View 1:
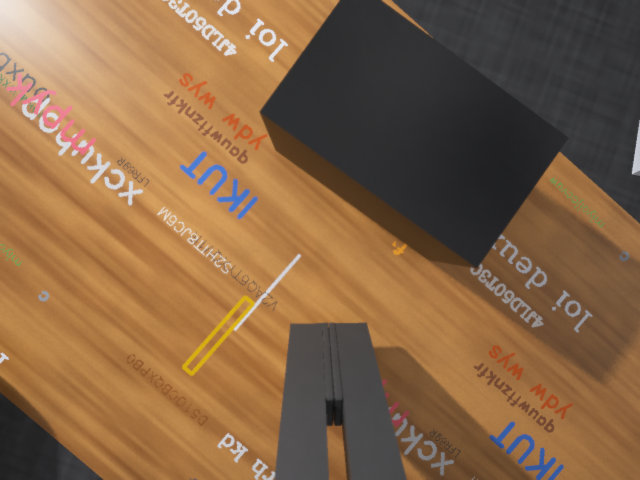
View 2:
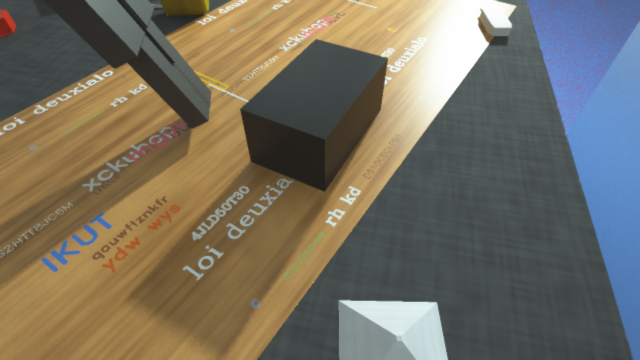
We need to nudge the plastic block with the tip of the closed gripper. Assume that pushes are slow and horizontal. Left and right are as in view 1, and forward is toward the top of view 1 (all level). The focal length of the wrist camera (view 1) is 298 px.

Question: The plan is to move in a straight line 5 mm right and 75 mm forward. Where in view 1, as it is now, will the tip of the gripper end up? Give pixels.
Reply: (339, 148)

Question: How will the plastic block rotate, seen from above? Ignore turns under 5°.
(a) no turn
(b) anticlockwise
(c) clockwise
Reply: c
